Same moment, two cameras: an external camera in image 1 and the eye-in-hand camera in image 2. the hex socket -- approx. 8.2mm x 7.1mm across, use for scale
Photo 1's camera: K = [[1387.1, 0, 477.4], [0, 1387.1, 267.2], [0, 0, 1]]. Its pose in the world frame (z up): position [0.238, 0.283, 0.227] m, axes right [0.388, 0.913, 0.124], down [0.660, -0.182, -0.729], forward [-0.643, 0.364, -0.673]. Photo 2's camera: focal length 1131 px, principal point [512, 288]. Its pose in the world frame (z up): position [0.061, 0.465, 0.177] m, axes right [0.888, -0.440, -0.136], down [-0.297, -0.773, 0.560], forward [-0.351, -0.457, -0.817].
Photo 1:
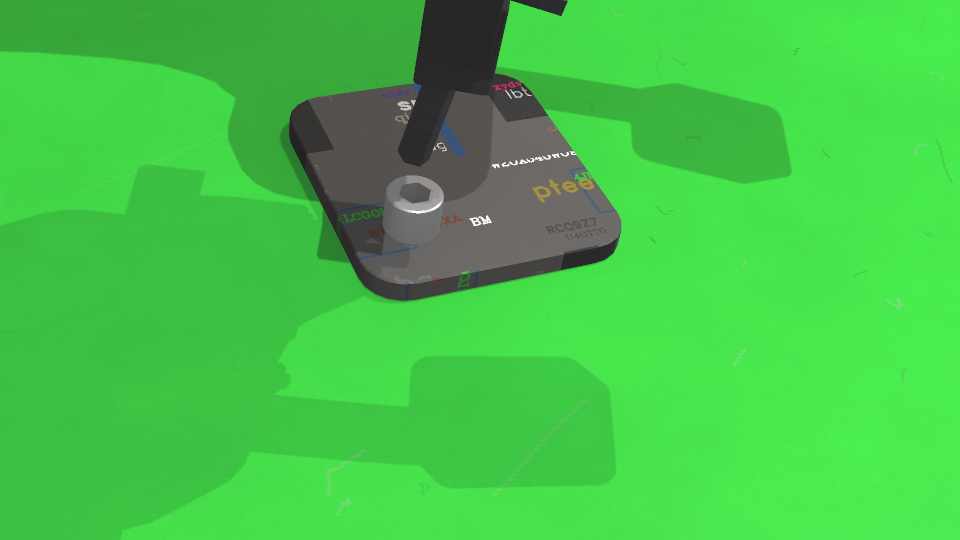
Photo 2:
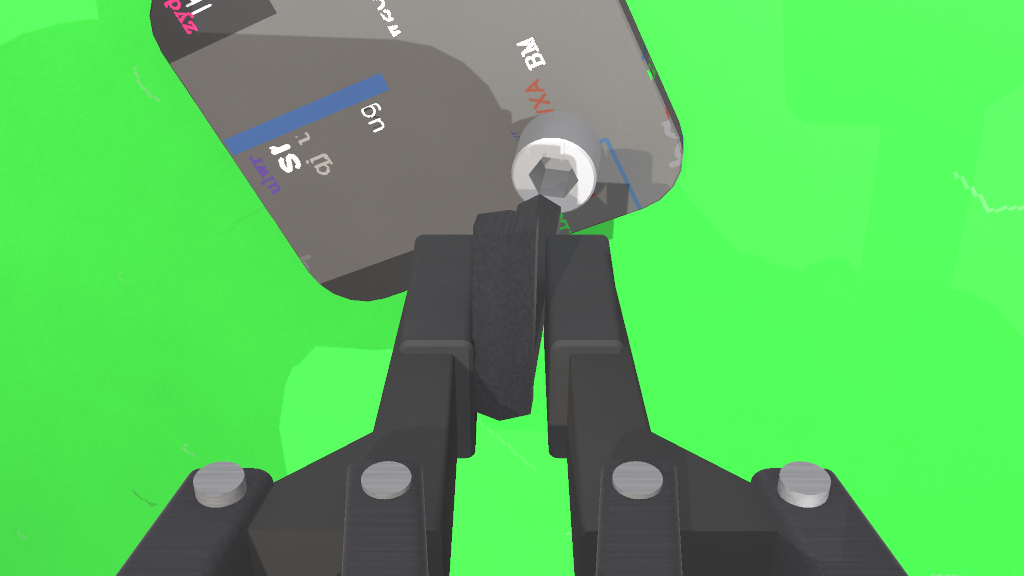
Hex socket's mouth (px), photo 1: [415, 192]
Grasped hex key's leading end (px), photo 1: [412, 156]
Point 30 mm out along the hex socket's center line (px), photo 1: [427, 90]
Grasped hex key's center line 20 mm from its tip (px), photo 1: [437, 92]
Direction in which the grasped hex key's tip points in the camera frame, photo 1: [-0.30, 0.67, 0.68]
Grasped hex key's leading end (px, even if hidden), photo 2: [539, 216]
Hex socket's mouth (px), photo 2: [553, 177]
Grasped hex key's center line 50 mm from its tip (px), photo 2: [505, 363]
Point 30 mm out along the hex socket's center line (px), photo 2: [530, 280]
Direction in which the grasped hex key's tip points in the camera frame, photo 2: [0.10, -0.40, 0.91]
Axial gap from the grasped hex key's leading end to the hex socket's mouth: 9.8 mm
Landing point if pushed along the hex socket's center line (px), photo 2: [546, 185]
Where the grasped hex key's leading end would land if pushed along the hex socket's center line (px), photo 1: [408, 188]
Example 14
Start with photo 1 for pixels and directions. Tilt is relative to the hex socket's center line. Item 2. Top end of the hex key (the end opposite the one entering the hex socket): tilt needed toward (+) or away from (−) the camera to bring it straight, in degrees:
-2.2°
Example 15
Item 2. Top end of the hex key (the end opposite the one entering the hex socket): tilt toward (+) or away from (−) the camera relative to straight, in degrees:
2.2°
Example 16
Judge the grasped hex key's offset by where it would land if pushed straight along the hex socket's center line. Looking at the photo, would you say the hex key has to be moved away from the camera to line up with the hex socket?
No
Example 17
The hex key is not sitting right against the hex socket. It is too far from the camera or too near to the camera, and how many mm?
Too far from the camera, by 1.2 mm.
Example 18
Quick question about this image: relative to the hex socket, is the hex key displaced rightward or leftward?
It's displaced leftward.
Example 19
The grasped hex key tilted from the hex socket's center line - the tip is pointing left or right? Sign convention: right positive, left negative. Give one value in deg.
-10.7
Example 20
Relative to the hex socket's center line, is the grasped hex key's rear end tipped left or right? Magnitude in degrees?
Right, 10.7 deg
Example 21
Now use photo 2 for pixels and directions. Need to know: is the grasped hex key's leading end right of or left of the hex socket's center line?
Left
